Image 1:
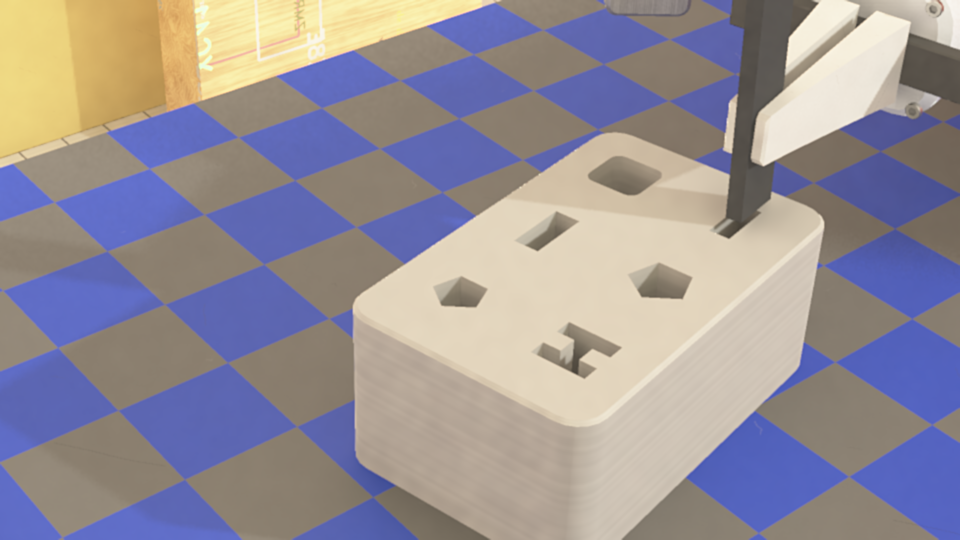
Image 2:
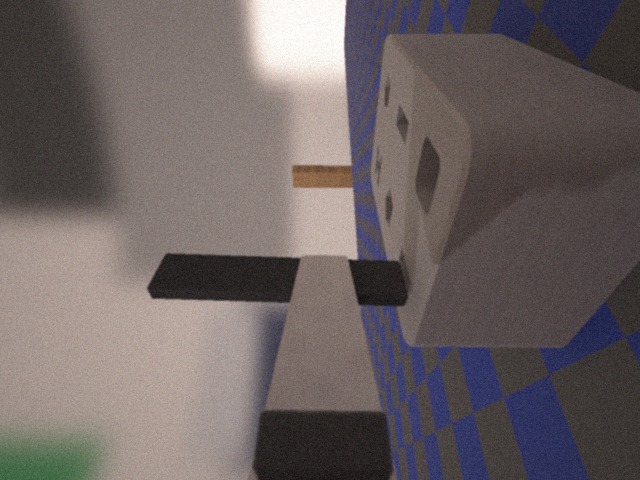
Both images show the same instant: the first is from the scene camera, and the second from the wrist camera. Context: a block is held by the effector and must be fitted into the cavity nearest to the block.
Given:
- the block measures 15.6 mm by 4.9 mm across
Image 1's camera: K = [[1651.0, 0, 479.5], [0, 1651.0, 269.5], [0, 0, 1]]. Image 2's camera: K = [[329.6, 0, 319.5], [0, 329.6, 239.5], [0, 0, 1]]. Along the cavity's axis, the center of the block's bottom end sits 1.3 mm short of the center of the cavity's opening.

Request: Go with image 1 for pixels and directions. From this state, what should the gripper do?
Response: Move the block 2.9 mm left and 4.4 mm toward the camera. Then push it straight in.
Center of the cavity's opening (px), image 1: (735, 221)
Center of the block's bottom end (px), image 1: (748, 210)
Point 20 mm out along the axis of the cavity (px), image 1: (744, 157)
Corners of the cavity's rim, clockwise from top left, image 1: (708, 230), (741, 204), (761, 212), (729, 239)
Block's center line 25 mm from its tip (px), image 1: (756, 128)
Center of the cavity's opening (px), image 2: (404, 270)
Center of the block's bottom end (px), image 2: (402, 282)
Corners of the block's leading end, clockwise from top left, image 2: (400, 263), (408, 296), (406, 303), (398, 270)
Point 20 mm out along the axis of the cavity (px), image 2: (345, 269)
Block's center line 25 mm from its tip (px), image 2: (326, 280)
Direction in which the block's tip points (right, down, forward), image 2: [1.00, 0.03, 0.01]
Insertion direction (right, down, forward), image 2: [1.00, 0.01, -0.01]
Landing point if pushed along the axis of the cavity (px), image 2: (407, 282)
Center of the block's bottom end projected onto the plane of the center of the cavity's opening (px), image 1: (747, 214)
